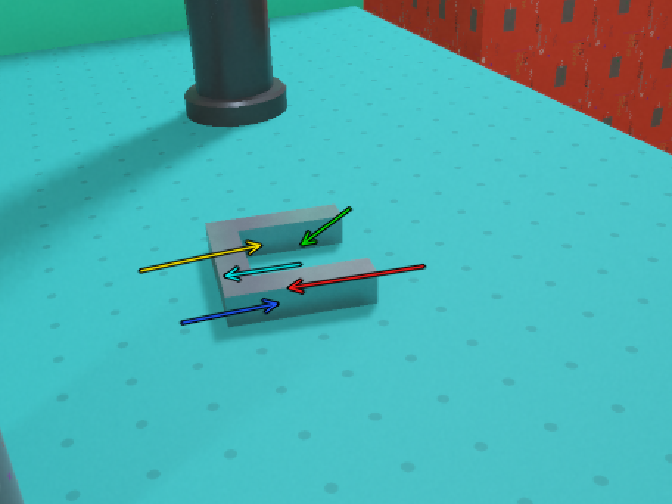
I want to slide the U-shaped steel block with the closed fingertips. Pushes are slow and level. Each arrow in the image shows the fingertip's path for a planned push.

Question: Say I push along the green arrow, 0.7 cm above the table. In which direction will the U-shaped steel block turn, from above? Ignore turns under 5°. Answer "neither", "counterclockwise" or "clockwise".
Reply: neither
